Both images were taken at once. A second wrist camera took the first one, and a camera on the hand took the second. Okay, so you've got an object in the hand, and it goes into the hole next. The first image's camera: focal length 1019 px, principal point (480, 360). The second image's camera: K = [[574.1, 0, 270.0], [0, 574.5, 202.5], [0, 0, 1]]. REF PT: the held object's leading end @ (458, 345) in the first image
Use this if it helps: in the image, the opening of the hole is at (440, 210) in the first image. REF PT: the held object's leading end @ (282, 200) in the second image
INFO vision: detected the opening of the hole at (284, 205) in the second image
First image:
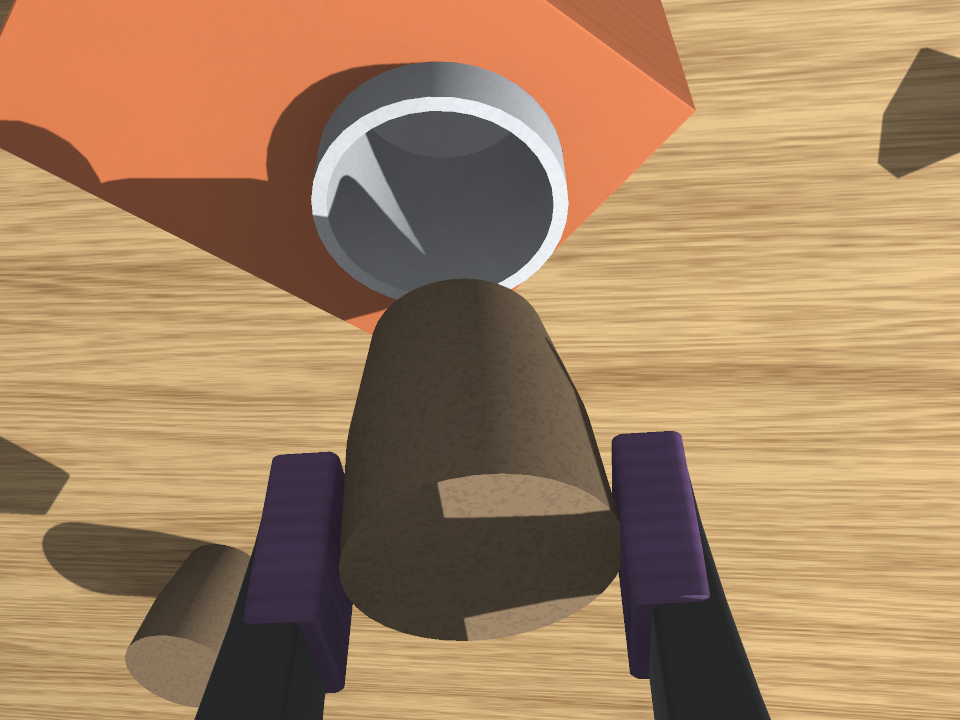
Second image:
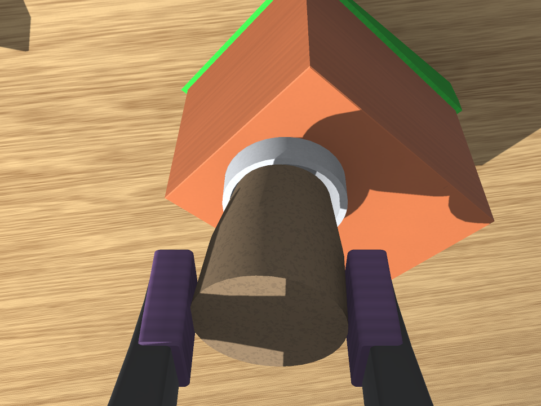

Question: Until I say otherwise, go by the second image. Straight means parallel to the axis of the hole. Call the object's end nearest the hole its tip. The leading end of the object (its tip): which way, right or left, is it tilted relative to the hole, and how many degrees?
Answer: Right, 4.4°

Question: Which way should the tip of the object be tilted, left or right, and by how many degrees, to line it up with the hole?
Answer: Left, 4.4 degrees

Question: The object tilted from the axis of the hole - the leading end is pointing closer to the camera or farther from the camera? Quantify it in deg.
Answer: Farther, 0.1 degrees

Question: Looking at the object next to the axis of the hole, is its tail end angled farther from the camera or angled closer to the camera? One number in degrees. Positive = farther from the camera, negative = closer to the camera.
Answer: -0.1

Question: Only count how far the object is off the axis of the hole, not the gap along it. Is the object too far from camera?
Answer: No

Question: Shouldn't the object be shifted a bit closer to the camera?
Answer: No
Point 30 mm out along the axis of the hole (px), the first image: (438, 355)
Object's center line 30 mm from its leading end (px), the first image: (477, 509)
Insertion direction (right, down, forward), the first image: [-0.02, -0.71, 0.71]
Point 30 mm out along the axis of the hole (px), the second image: (284, 287)
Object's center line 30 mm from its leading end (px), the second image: (271, 294)
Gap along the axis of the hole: 13 mm
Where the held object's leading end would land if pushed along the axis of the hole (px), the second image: (282, 168)
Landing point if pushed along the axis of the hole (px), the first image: (457, 287)
